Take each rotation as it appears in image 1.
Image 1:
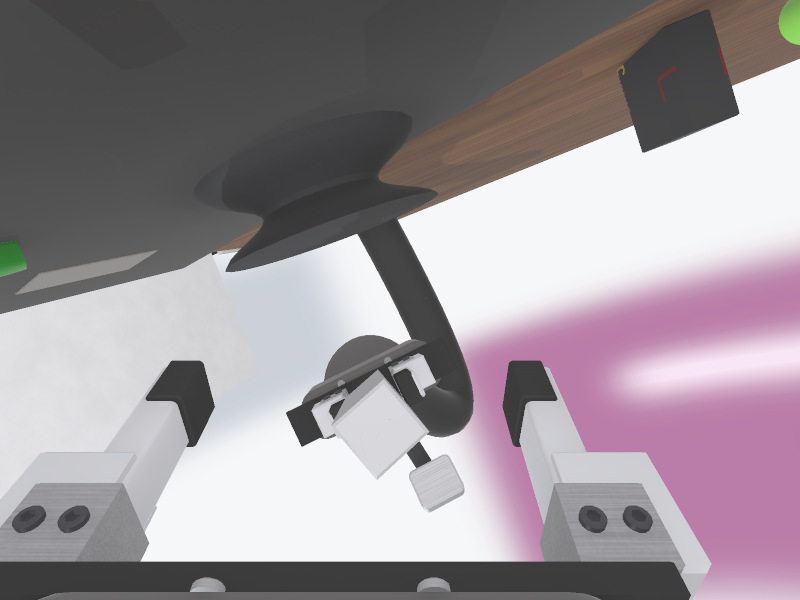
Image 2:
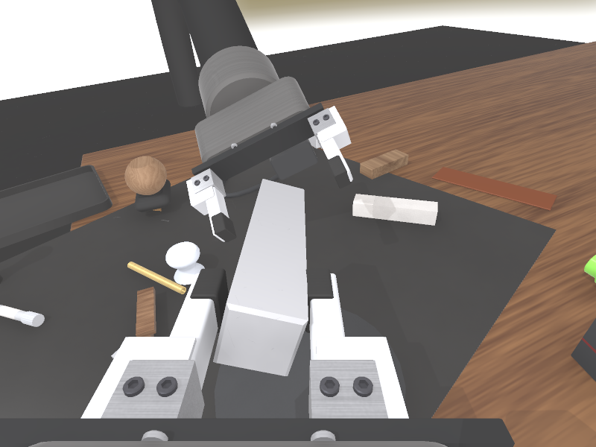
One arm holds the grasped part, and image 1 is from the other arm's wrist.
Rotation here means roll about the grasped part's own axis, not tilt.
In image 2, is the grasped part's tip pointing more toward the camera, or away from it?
away

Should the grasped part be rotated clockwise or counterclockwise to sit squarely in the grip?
clockwise
